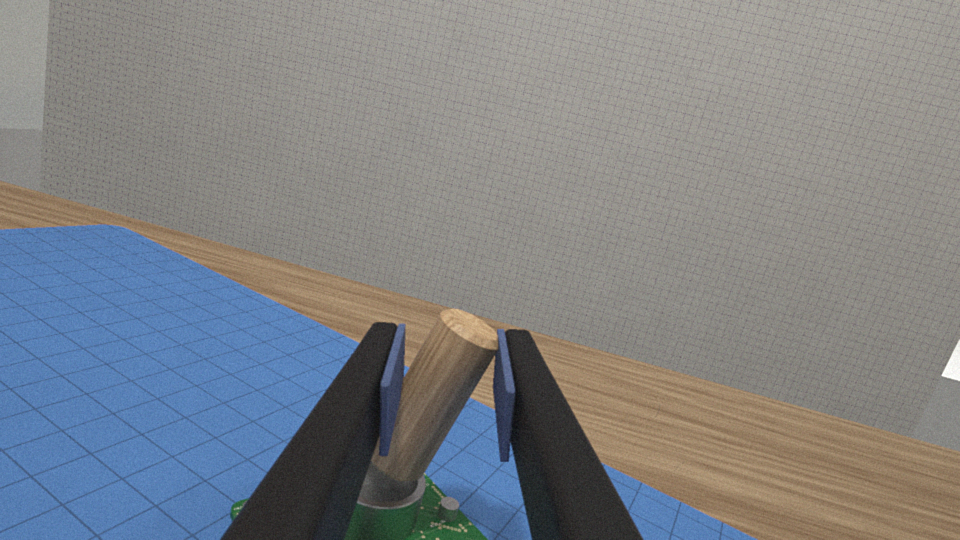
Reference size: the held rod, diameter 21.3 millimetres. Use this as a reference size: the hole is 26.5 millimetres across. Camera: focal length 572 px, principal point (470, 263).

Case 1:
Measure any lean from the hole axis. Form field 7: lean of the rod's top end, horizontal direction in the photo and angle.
Right, 15°

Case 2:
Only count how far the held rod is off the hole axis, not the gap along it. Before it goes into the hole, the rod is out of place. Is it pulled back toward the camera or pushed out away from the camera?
Pulled back

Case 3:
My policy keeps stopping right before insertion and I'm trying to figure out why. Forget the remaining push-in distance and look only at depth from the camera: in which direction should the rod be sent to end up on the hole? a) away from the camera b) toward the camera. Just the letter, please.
a
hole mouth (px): (379, 475)
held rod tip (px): (393, 461)
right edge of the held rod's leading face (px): (416, 473)
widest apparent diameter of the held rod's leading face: 53 px
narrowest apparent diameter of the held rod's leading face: 29 px
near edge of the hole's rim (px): (373, 500)
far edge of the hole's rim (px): (385, 452)
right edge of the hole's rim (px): (418, 483)
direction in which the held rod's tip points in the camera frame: [-0.48, 0.85, 0.20]
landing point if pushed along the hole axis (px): (387, 483)
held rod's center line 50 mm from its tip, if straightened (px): (426, 322)
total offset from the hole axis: 5 mm
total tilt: 15°
